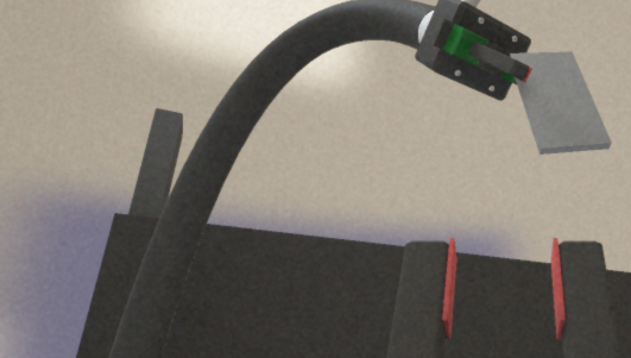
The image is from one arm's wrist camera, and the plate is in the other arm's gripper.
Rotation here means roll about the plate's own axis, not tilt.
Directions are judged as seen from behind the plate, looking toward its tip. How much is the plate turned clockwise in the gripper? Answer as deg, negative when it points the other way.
+30.0
